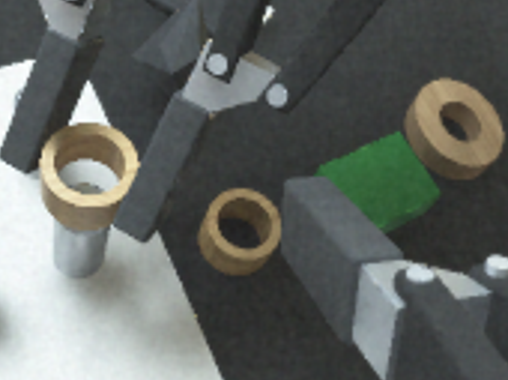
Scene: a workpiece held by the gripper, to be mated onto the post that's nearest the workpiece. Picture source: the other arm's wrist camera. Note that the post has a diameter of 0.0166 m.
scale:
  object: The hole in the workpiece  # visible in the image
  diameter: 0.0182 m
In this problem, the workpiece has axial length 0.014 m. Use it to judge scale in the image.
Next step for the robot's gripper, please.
It's lined up and straight, so guide it straight on.
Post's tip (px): (84, 205)
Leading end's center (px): (86, 189)
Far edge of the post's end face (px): (86, 185)
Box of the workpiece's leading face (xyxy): [40, 149, 132, 231]
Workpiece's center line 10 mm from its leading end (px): (88, 170)
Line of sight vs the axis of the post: 27 degrees
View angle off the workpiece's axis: 29 degrees
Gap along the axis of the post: 9 mm
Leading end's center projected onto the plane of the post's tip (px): (84, 204)
